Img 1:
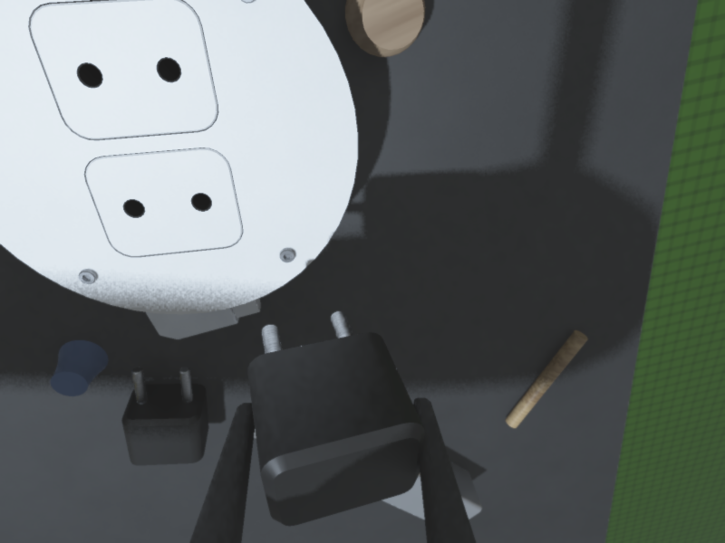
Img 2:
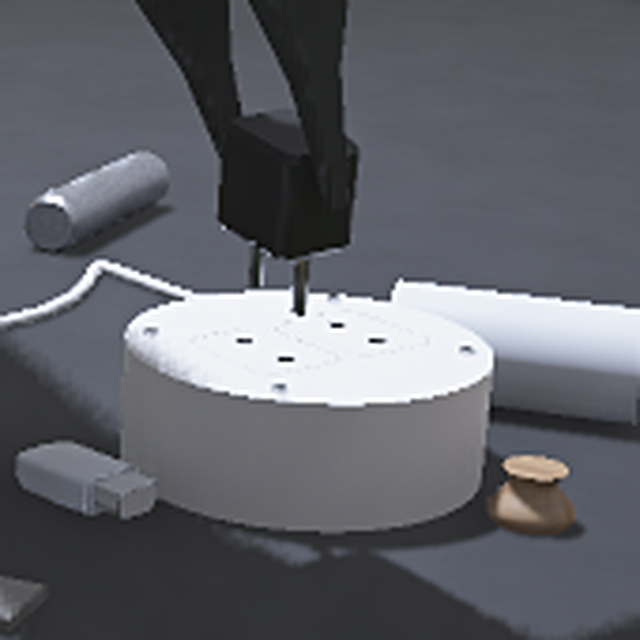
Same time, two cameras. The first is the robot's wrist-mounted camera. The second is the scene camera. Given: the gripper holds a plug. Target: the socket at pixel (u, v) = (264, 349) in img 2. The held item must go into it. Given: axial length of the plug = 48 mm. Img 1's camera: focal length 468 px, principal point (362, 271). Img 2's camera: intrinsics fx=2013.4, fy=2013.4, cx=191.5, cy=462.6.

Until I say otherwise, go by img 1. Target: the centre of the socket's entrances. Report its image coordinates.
(168, 205)
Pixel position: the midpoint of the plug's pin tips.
(304, 322)
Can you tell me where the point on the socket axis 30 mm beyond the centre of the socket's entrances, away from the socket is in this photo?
(140, 256)
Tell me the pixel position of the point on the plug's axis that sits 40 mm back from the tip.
(339, 448)
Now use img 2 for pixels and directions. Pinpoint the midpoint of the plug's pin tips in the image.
(276, 299)
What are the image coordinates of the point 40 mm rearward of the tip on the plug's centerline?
(289, 160)
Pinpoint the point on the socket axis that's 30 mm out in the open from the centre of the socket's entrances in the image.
(271, 250)
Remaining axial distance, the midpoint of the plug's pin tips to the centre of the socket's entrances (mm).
28 mm
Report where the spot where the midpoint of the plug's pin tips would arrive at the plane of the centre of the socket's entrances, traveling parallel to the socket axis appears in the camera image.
(270, 398)
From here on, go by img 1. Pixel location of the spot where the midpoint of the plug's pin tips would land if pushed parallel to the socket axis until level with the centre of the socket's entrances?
(301, 269)
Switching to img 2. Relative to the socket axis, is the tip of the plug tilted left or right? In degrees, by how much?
left, 1°
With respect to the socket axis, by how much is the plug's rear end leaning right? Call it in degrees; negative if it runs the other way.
1
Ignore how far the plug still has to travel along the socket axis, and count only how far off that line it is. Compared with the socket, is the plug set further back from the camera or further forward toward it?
Further forward
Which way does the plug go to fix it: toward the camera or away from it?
Away from the camera, 44 mm.
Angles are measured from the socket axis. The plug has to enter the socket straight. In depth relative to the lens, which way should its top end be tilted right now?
Away from the lens
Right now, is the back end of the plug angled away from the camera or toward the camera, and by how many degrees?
Toward the camera, 10 degrees
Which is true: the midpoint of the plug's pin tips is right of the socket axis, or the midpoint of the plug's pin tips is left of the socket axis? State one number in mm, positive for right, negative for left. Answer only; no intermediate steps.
3
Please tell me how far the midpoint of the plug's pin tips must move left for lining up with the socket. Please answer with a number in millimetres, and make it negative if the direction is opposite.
3
